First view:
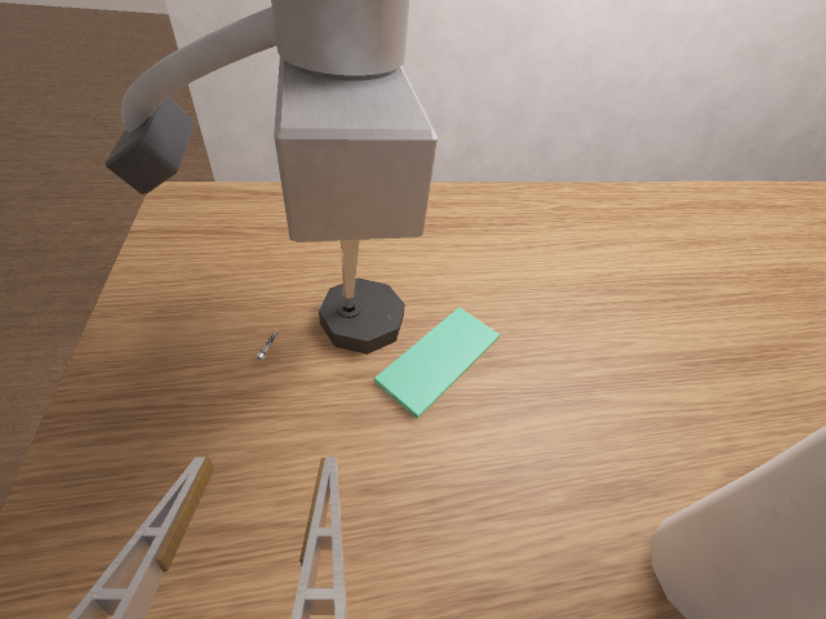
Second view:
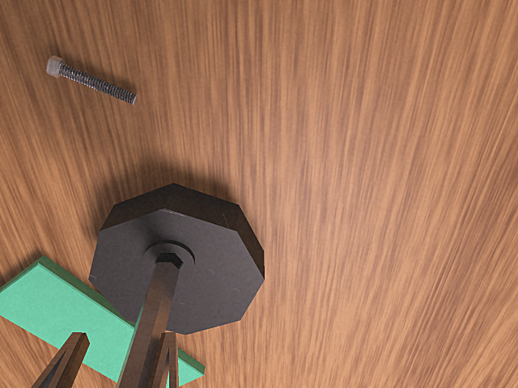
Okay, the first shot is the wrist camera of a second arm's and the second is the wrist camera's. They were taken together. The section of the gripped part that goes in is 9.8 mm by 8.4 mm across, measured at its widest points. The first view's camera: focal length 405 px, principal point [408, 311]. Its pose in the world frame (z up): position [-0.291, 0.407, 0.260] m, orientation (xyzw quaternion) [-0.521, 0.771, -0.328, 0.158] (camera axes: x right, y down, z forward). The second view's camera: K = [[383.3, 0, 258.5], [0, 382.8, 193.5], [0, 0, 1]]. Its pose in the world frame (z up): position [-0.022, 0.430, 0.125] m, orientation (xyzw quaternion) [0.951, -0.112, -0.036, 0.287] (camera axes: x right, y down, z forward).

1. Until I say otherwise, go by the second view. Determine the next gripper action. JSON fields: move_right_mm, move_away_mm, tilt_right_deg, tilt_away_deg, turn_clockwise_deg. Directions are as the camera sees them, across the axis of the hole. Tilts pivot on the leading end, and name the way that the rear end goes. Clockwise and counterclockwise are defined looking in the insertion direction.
{"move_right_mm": 0.1, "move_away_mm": 0.1, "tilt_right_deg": 0, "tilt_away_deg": 0, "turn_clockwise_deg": 0}

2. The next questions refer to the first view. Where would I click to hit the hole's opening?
[349, 307]

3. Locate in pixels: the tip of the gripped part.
[348, 304]

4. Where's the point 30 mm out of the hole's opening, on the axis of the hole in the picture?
[348, 280]

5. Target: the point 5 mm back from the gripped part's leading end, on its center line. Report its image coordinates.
[348, 300]

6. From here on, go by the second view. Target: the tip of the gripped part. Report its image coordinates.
[166, 269]

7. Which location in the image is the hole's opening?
[168, 262]

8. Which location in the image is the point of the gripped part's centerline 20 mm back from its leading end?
[154, 313]

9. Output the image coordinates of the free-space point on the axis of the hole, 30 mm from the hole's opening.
[149, 329]

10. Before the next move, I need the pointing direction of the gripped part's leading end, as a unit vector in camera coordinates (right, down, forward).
[0.00, -0.55, 0.84]

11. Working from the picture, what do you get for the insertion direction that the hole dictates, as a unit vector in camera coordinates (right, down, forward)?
[0.00, -0.55, 0.83]

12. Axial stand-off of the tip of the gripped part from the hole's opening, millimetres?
4 mm

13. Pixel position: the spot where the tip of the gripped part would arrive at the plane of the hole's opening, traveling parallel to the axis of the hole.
[168, 262]

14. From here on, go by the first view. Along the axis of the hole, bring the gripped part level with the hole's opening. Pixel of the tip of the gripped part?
[348, 307]
